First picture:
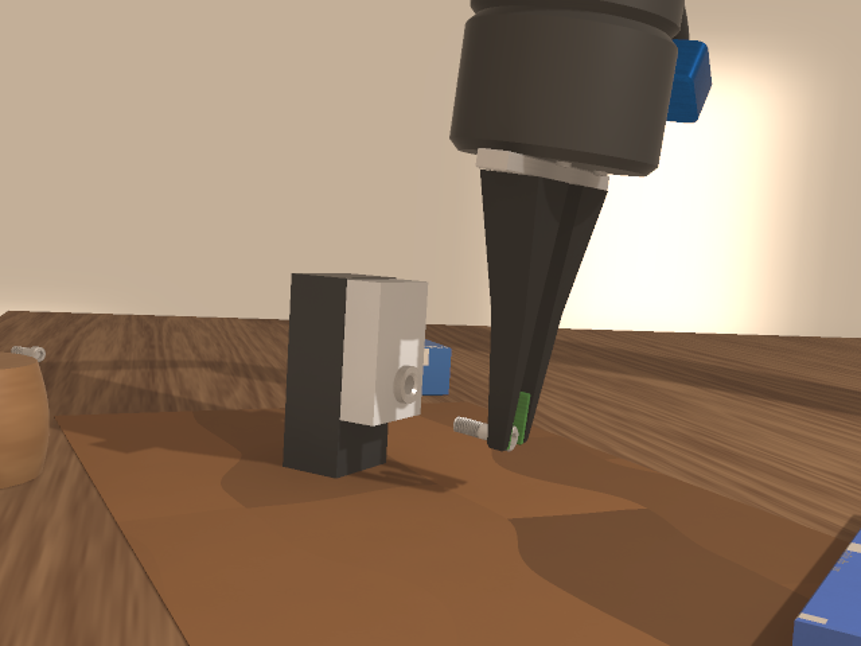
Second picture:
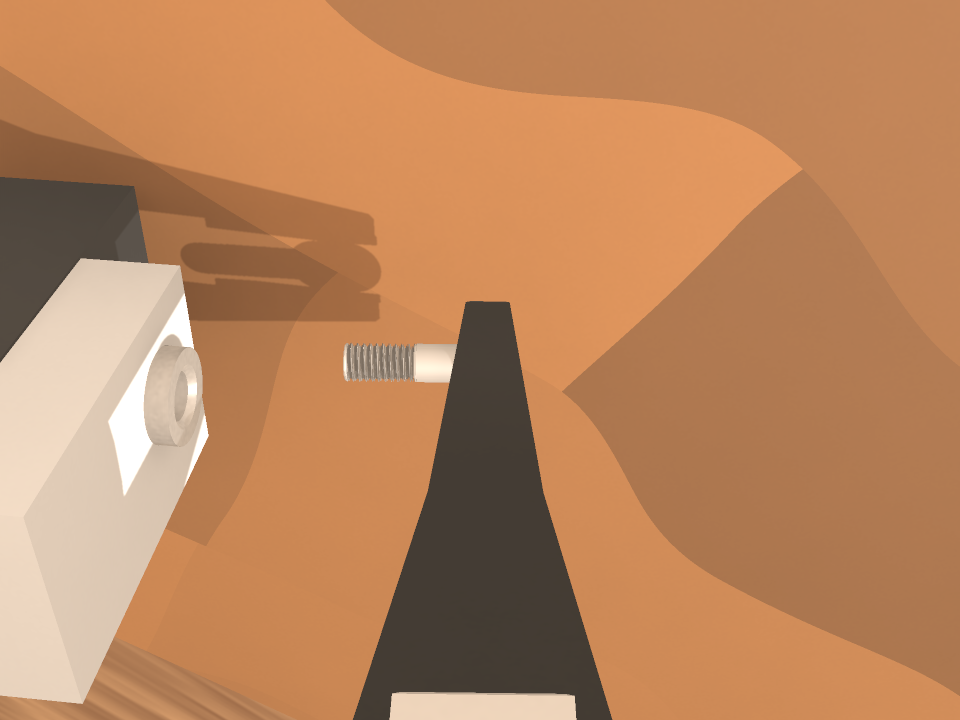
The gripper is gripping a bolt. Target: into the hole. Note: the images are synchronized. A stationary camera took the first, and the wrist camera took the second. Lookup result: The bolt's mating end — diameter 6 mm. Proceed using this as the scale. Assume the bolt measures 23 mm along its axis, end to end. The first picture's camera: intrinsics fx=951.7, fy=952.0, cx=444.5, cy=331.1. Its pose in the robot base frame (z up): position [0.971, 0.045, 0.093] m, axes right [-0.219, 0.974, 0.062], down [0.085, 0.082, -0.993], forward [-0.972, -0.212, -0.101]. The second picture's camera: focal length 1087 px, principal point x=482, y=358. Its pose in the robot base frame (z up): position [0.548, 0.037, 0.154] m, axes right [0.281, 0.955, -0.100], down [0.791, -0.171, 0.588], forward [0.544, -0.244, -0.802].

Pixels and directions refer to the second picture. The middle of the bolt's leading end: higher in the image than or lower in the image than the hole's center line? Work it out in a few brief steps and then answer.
Leading end at x=345, y=362, hole at x=185, y=396
Gap along the axis ≈ 20.8 mm
Pushed straight in, it lands at x=210, y=351
Its miss has a component of 47.2 px toward the top of the picture
Scale that way ≈ 6.76 px/mm
Offset = 47.2 / 6.76 = 7.0 mm
=> higher
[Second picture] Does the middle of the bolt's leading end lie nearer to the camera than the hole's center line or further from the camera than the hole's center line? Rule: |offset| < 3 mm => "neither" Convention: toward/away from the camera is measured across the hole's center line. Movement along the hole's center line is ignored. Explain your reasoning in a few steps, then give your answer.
The second picture: leading end at x=345, y=362, hole at x=185, y=396
The first picture: leading end at x=456, y=423, hole at x=411, y=385
Let g be the gap along the axis, d the offset away from the second picture's camera, and s the offset downward in the second picture
s ≈ -7.0 mm
In the second picture it looks 22.7 mm out along the axis: 0.95 g + 0.32 d + 0.01 s = 22.7
In the first picture it looks 11.4 mm across the axis (down is positive): 0.89 d - 0.47 s = 11.4
Solving: g = 20.9 mm, d = 9.1 mm
=> further
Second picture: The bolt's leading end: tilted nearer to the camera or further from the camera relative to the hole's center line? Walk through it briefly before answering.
If it were straight, the bolt would be seen about 79° from end-on
It's seen about 83° from end-on
Its rear end leans 83 - 79 = 4° further from the camera, so its leading end points nearer to the camera
=> nearer
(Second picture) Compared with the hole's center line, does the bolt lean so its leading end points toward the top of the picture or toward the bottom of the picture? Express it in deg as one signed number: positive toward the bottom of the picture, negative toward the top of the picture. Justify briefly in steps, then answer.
Leading end at x=345, y=362
10 mm back along its center line: x=411, y=362
If it were straight, that would be at x=411, y=367
The difference has a component of 4.5 px toward the top of the picture
At about 6.64 px/mm, that's 4.5 / 6.64 = 0.7 mm
Its rear end leans asin(0.7 / 10) = 4° that way, so its leading end points toward the bottom of the picture
=> 4
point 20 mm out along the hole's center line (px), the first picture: x=457, y=392
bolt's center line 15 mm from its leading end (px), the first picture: x=492, y=433
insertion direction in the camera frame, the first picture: [-0.86, -0.10, 0.50]
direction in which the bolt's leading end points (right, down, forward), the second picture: [-1.00, -0.01, 0.00]
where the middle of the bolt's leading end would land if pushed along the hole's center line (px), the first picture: x=409, y=415
